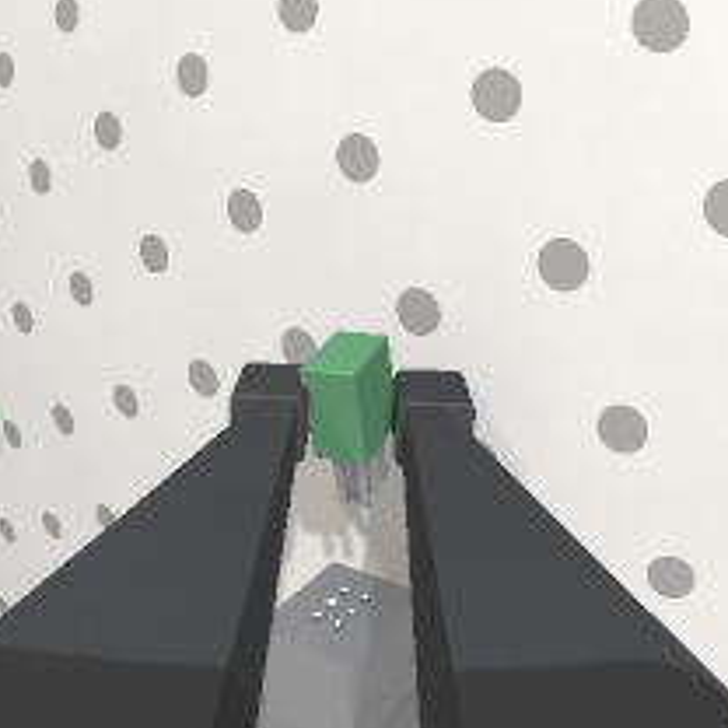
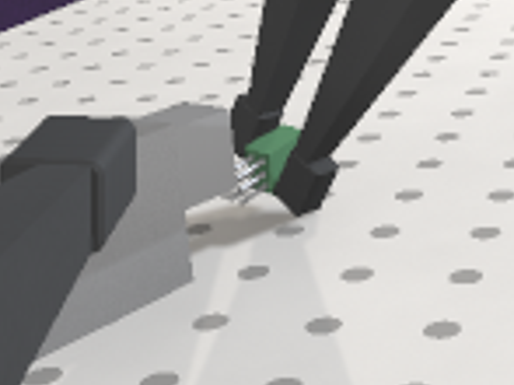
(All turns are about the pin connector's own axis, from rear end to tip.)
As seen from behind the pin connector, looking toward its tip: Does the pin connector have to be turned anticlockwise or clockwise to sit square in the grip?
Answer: anticlockwise
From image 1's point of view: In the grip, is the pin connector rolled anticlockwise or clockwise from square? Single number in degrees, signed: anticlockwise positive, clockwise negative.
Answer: -23
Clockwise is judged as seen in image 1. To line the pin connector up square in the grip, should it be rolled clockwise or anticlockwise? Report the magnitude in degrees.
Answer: 23° anticlockwise
